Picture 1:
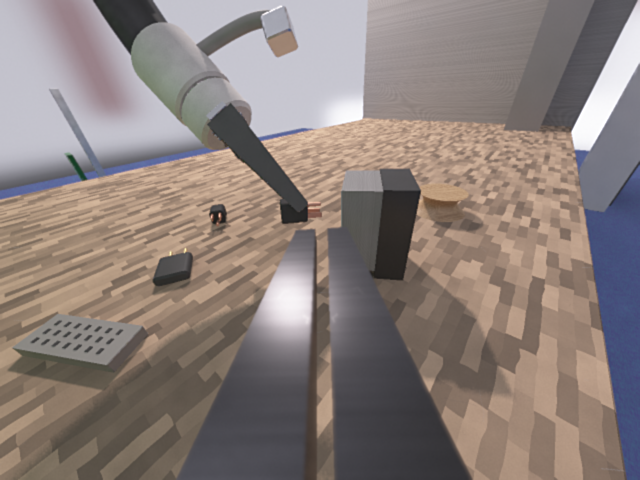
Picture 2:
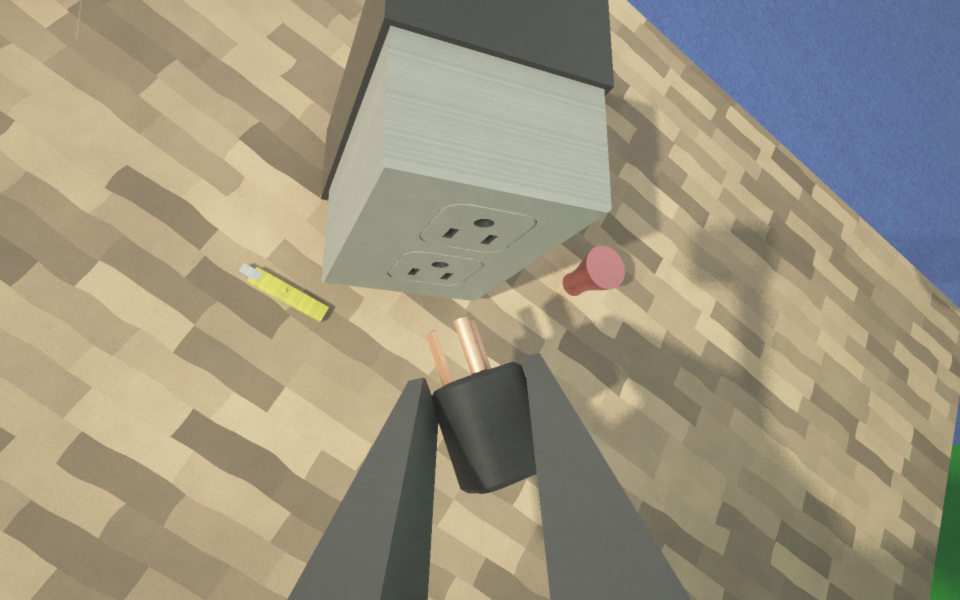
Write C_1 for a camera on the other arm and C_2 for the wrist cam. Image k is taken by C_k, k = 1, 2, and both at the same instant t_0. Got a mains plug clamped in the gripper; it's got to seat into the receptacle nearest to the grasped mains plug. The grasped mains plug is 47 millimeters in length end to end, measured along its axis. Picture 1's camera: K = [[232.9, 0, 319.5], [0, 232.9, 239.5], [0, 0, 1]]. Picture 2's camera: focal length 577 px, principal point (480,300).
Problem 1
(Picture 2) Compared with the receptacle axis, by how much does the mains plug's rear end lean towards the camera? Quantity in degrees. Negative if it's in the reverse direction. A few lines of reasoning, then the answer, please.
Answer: If it were straight, the mains plug would be seen about 76° from end-on
It's seen about 81° from end-on
Its rear end leans 81 - 76 = 5° further from the camera, so its tip points nearer to the camera
Final answer: -5

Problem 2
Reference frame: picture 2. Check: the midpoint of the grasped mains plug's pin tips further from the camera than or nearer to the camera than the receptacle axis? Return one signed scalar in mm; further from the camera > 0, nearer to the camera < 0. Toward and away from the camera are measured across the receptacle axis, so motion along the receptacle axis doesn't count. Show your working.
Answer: Picture 2: tip at (454,323), receptacle at (476,230)
Picture 1: tip at (320,208), receptacle at (343,203)
Let g be the gap along the axis, d the offset away from picture 2's camera, and s the offset to the right in picture 2
s ≈ -6.1 mm
In picture 2 it looks 27.4 mm out along the axis: 0.92 g + 0.39 d + 0.01 s = 27.4
In picture 1 it looks 6.3 mm across the axis (down is positive): 1.0 d + 0.06 s = 6.3
Solving: g = 27.0 mm, d = 6.7 mm
Final answer: 6.7

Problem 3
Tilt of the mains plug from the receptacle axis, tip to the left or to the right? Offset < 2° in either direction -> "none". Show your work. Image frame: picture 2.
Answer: Tip at (454,323)
30 mm back along its center line: (488,420)
If it were straight, that would be at (452,425)
The difference has a component of 35.6 px to the right
At about 3.5 px/mm, that's 35.6 / 3.5 = 10.2 mm
Its rear end leans asin(10.2 / 30) = 20° that way, so its tip points to the left
Final answer: left
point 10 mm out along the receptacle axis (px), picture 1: (334,203)
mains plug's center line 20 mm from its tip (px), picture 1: (304,209)
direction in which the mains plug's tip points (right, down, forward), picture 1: [0.98, -0.10, 0.16]
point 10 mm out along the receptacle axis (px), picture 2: (476,261)
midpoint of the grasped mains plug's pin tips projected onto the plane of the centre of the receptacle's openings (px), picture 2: (456,238)
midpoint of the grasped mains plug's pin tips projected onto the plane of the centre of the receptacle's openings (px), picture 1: (343,209)

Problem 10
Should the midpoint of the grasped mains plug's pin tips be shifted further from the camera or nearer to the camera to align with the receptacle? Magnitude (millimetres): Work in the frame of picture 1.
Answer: 6.5 mm nearer
